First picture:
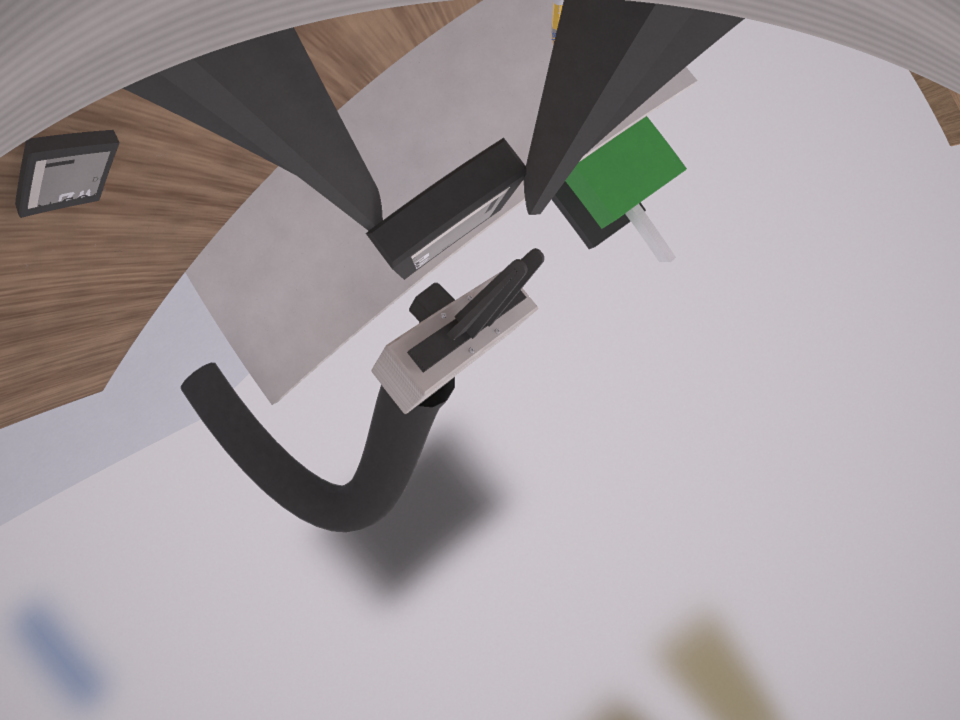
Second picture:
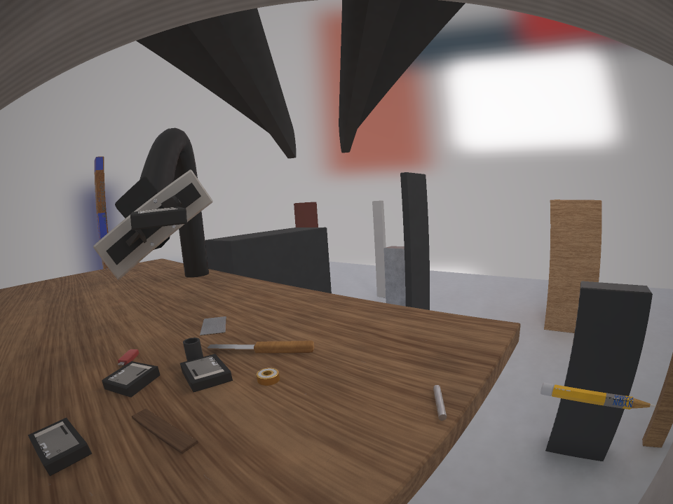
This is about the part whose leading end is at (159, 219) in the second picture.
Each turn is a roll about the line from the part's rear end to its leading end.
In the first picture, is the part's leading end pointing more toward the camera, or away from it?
Away
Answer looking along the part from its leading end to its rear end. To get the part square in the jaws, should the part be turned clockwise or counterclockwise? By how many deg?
Counterclockwise, 31 degrees
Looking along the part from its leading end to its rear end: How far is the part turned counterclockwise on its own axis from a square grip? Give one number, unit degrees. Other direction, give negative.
-31
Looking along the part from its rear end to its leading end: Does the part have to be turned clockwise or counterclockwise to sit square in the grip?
Clockwise
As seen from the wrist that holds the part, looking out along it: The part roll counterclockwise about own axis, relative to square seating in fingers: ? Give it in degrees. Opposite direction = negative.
31
